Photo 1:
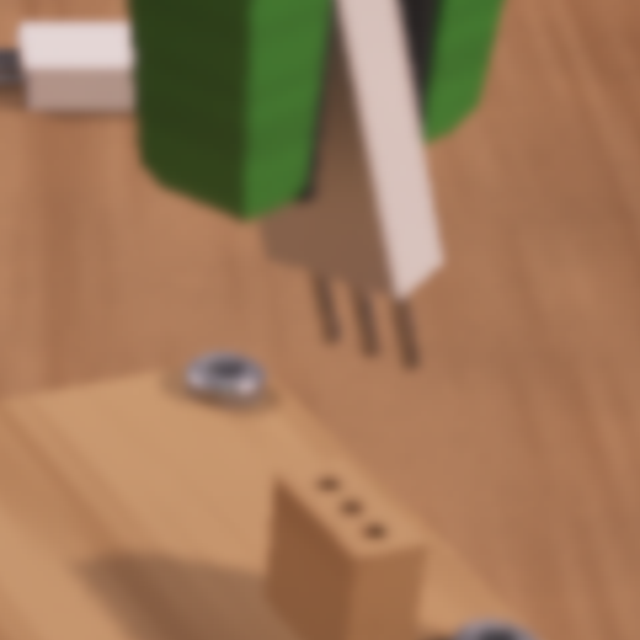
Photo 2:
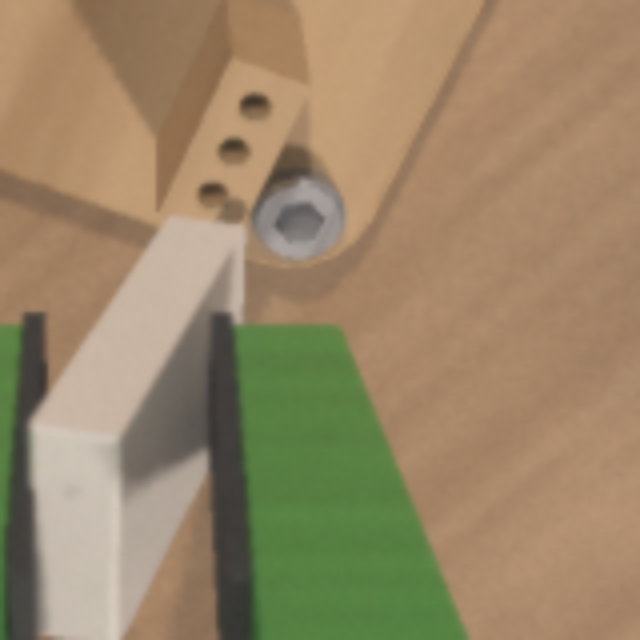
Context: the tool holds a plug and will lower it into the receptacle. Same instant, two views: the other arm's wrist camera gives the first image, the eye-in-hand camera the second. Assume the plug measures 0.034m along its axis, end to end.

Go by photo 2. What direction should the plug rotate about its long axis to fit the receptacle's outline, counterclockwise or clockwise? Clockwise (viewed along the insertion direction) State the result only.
clockwise
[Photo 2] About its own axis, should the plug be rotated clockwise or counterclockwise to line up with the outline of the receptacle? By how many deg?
22° clockwise
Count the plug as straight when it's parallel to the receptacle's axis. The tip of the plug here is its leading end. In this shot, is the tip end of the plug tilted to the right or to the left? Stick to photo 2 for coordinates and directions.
It's tilted to the right.
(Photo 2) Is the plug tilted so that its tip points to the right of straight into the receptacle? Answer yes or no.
yes
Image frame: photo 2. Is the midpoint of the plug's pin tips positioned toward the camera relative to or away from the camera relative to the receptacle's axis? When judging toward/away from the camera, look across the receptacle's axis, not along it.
away
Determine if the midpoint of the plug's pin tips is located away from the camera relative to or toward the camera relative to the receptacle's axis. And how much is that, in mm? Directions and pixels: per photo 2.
0.7 mm away
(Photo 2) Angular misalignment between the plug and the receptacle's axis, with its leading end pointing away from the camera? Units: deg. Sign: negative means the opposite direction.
+8
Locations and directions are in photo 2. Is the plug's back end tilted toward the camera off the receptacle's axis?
yes
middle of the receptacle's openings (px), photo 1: (350, 506)
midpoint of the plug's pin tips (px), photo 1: (371, 351)
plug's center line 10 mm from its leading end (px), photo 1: (346, 228)
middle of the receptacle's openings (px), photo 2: (233, 152)
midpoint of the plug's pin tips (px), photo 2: (234, 261)
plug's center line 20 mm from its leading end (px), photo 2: (147, 410)
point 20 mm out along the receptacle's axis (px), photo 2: (246, 316)
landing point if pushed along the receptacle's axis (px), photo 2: (226, 162)
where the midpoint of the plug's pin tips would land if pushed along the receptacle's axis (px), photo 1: (354, 512)
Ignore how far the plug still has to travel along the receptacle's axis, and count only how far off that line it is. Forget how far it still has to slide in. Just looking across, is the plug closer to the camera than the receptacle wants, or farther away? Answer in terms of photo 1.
closer
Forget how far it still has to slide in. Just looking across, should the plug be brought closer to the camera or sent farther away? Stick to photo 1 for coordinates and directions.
farther away
